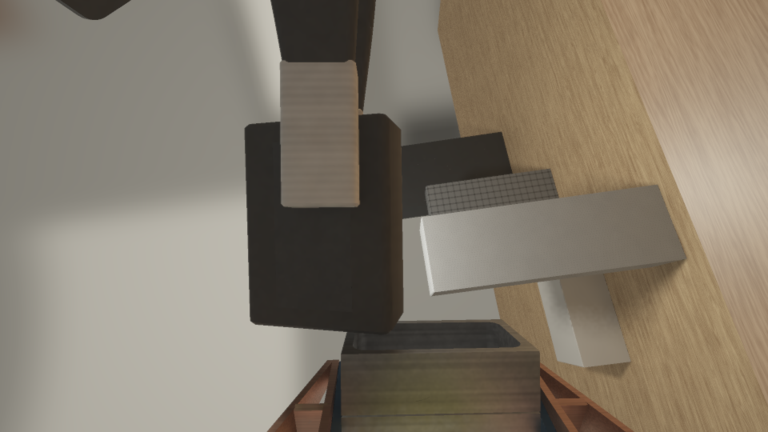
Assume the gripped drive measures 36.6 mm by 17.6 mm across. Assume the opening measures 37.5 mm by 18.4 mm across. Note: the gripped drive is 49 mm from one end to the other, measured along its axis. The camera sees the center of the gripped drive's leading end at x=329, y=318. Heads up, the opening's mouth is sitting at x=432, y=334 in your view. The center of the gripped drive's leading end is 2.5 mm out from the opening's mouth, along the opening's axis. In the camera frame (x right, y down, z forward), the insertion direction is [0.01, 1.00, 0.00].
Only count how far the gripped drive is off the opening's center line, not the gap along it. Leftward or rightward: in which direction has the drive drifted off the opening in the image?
Leftward
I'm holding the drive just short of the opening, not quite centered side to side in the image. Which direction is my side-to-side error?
Leftward.
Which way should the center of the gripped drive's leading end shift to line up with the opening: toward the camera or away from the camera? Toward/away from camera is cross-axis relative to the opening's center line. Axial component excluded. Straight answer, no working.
toward
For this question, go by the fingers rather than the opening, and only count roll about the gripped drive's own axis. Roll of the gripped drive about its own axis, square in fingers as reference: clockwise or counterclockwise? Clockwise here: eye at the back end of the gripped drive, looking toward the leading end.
clockwise
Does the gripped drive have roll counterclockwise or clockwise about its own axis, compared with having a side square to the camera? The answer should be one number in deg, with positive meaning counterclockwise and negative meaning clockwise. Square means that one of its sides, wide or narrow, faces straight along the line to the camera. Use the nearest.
-24
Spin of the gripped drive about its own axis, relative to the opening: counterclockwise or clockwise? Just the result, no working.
clockwise
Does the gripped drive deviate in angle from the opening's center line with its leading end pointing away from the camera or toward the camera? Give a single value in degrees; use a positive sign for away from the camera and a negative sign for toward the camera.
2
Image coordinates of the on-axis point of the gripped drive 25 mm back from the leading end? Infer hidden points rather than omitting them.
x=326, y=221
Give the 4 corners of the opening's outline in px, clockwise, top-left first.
x=356, y=323, x=496, y=321, x=525, y=347, x=351, y=350
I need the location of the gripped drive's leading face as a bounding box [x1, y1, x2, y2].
[250, 306, 401, 335]
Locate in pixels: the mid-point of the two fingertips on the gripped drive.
x=332, y=208
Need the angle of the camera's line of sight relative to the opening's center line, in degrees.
71°
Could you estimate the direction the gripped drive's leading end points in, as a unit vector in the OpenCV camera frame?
[0.02, 1.00, 0.03]
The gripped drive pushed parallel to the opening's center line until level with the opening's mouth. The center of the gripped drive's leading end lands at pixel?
x=329, y=328
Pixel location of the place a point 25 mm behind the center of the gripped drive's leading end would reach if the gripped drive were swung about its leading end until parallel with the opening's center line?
x=328, y=221
